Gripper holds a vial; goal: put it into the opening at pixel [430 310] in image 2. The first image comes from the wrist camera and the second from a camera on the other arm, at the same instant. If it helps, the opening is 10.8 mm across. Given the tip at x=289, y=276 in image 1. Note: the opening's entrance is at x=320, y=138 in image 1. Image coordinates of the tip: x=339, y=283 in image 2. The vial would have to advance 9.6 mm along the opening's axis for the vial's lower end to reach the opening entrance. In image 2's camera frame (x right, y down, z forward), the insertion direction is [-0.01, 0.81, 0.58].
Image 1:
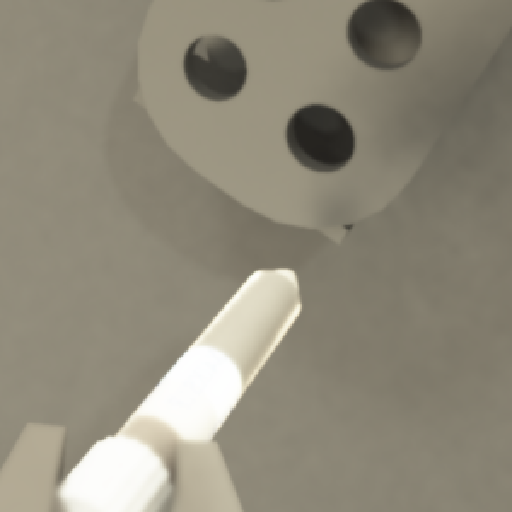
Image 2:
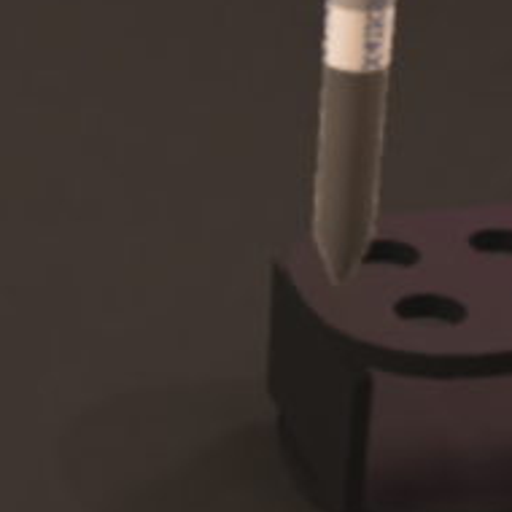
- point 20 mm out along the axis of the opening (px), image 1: x=277, y=181
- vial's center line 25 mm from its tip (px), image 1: x=227, y=356
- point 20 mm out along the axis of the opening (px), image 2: x=444, y=181
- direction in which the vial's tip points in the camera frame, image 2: [-0.01, 0.81, 0.58]
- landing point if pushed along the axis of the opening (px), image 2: x=335, y=345
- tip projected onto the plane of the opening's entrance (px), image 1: x=308, y=251

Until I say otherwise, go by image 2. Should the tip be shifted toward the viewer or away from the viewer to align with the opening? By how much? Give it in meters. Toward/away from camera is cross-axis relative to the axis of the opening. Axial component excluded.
0.0133 m away

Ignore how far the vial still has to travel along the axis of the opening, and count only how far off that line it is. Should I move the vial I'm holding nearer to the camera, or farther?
I should move it farther.

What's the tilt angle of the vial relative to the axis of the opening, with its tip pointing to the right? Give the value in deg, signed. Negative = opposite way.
0

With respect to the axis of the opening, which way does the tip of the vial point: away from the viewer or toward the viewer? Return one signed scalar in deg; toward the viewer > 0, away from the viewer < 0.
0
